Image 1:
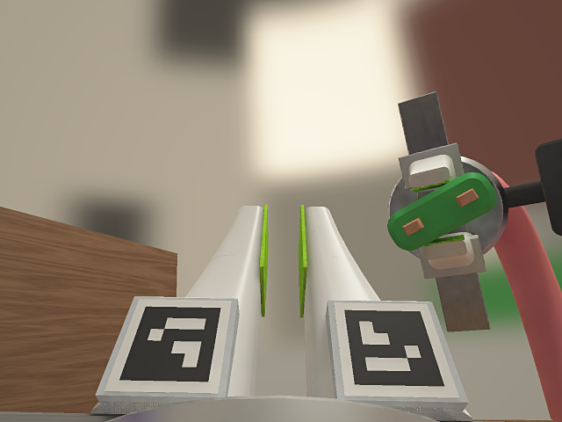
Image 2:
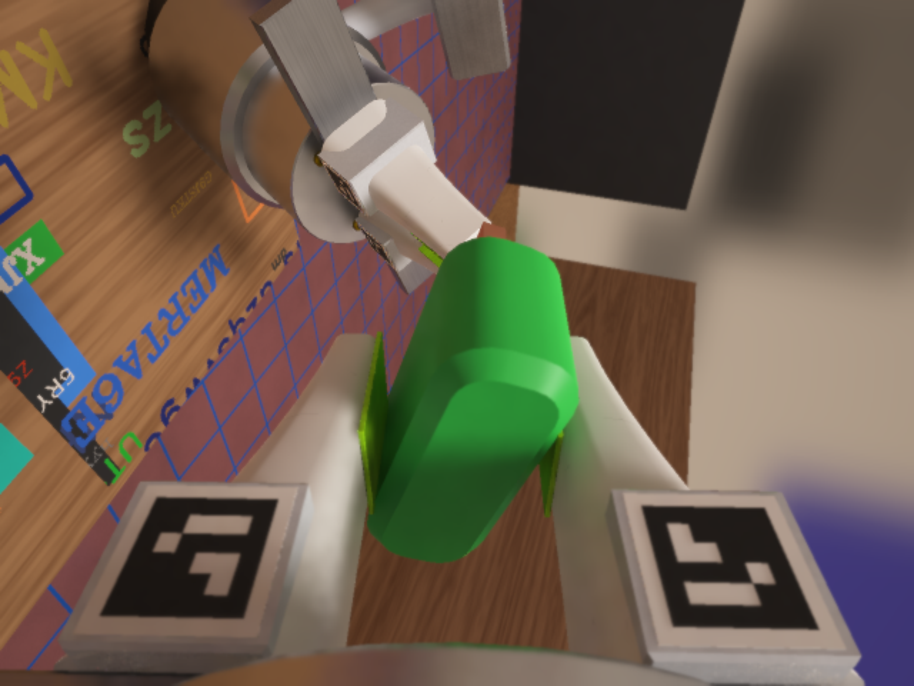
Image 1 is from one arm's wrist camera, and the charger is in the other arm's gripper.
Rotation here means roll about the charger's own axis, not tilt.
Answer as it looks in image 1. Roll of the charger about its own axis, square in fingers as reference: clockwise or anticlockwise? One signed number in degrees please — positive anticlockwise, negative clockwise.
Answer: 19

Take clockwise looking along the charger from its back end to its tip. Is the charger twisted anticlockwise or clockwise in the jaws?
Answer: clockwise
